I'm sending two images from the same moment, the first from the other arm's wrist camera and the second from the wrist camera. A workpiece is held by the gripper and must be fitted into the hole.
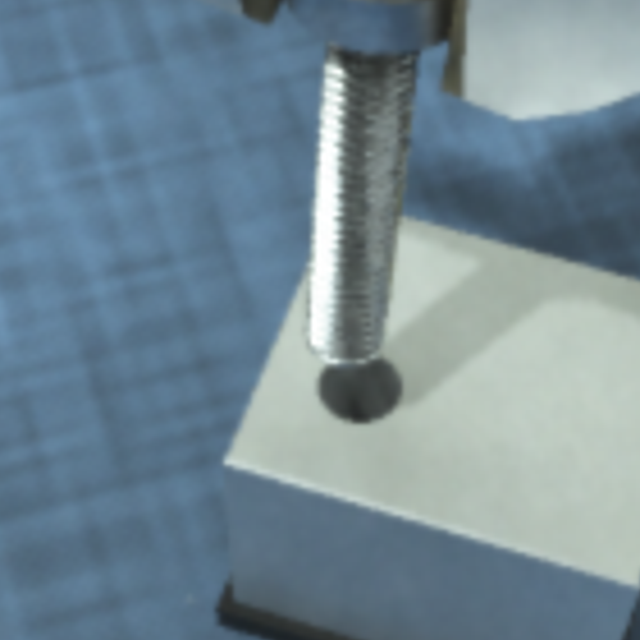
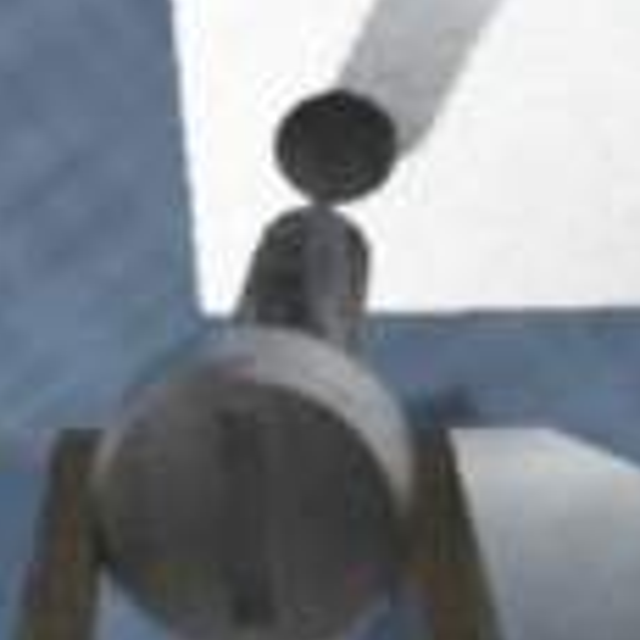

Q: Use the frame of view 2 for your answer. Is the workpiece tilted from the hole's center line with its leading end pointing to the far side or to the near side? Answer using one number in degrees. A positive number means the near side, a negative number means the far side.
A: -10.2
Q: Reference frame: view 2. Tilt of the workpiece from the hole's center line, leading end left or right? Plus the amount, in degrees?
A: Right, 2.1°
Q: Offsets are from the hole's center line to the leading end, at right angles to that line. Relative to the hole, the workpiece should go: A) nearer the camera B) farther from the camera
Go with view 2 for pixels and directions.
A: A
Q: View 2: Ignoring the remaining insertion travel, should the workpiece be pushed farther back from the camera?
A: No.
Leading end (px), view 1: x=344, y=338
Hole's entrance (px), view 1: x=360, y=386
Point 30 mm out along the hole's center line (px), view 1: x=370, y=200
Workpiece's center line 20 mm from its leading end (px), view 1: x=360, y=177
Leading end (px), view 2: x=313, y=259
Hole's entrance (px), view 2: x=335, y=148
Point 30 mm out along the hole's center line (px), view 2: x=313, y=356
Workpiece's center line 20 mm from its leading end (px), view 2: x=288, y=356
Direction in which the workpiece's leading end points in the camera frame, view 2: [0.21, -0.21, 0.95]
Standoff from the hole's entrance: 11.9 mm
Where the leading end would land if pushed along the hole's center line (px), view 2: x=321, y=184
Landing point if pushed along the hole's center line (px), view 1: x=341, y=405
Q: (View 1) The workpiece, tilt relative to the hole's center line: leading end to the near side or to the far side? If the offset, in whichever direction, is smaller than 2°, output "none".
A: Near side
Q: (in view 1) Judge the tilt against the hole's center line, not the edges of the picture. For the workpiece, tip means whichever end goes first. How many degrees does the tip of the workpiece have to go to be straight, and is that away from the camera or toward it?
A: 10.2°, away from the camera
